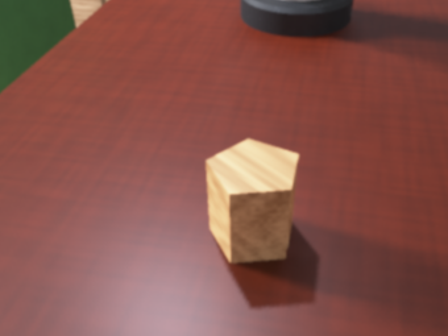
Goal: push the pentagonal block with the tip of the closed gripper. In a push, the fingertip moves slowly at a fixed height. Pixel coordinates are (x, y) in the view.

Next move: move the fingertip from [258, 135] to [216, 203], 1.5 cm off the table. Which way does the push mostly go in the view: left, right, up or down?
down

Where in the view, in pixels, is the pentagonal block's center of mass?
[253, 202]

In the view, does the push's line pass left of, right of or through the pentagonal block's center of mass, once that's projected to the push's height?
Left of it

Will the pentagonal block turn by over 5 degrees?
Yes.
